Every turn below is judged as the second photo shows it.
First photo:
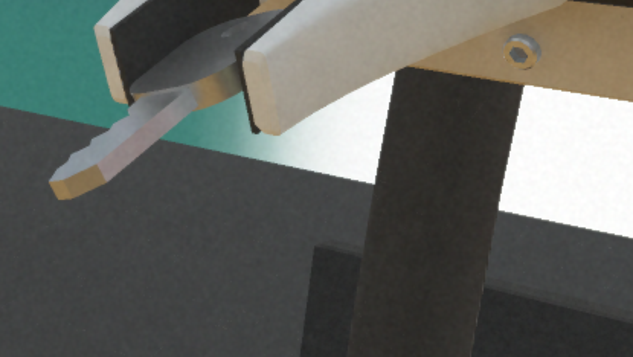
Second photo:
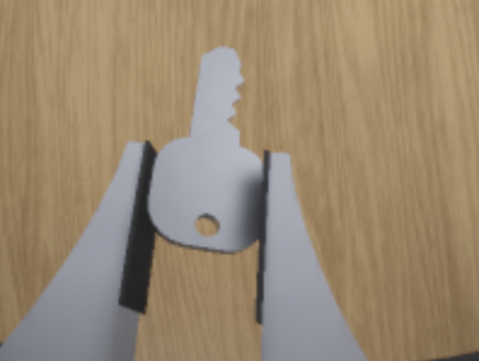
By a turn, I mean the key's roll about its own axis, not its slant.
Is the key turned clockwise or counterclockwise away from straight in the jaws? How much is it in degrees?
19 degrees clockwise
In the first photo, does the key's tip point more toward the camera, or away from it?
toward
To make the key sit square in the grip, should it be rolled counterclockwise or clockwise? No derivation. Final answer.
counterclockwise
